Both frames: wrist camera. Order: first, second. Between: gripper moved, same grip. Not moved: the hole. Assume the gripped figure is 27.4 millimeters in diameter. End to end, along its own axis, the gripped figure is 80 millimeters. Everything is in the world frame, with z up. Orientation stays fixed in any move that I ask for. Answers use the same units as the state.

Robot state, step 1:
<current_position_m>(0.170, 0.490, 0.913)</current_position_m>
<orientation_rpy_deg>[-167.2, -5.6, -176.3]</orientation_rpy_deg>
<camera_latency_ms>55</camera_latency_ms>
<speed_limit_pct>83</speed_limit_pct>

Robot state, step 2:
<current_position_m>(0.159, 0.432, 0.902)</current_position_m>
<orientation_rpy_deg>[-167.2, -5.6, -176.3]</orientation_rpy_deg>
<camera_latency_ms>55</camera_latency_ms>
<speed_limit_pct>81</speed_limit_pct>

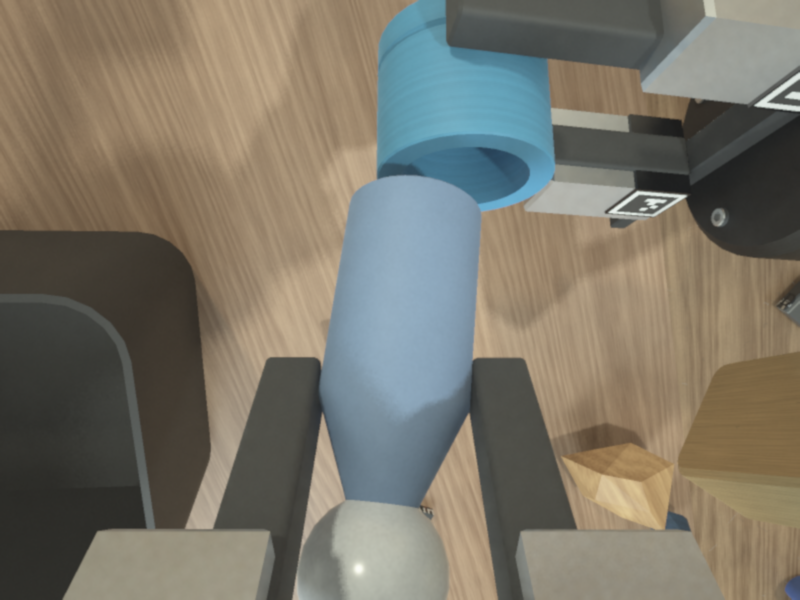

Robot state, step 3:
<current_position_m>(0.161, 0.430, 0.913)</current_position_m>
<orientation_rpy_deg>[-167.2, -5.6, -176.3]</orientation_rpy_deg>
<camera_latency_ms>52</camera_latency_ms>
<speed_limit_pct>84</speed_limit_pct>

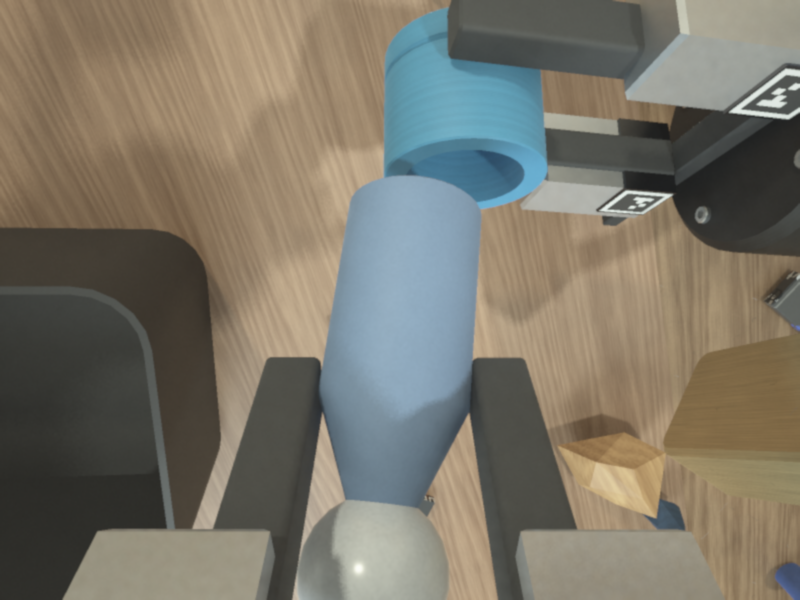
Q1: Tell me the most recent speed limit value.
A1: 84%

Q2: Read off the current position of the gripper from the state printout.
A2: (0.161, 0.430, 0.913)
